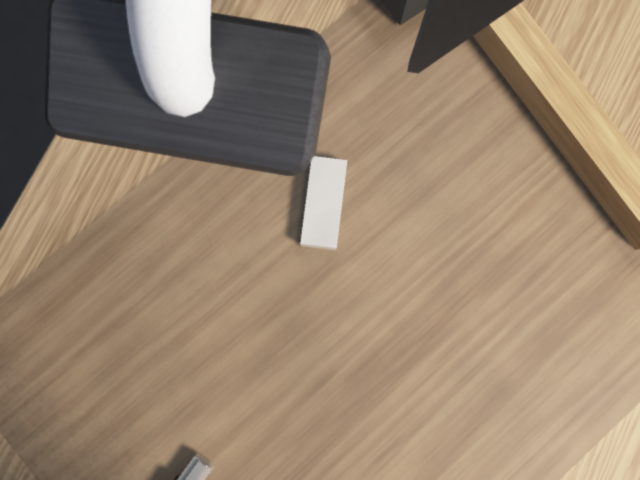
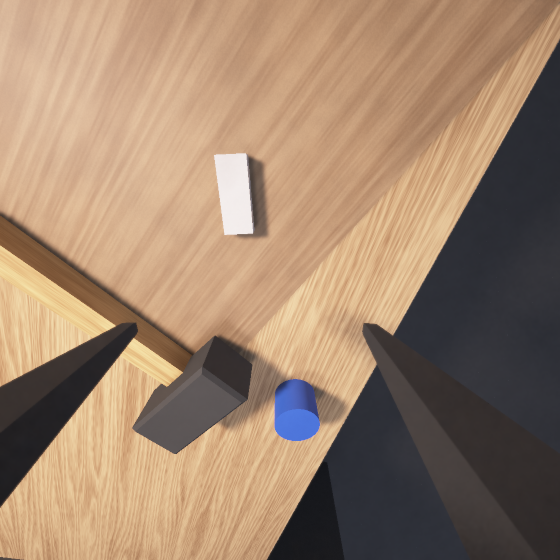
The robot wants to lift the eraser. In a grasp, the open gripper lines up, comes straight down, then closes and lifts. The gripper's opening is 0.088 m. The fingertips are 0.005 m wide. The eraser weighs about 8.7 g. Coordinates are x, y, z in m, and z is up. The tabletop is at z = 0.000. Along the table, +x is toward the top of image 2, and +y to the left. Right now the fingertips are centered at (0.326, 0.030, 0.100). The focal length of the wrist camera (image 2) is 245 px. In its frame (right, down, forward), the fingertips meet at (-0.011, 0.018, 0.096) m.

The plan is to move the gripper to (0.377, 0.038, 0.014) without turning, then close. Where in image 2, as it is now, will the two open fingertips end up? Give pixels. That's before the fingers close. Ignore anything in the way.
(179, 183) and (318, 185)

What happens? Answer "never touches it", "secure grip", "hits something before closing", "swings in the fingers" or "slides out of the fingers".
never touches it

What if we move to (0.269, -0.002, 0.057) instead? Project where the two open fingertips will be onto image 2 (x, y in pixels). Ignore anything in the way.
(243, 366) and (380, 366)

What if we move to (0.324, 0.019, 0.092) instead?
(175, 321) and (383, 322)
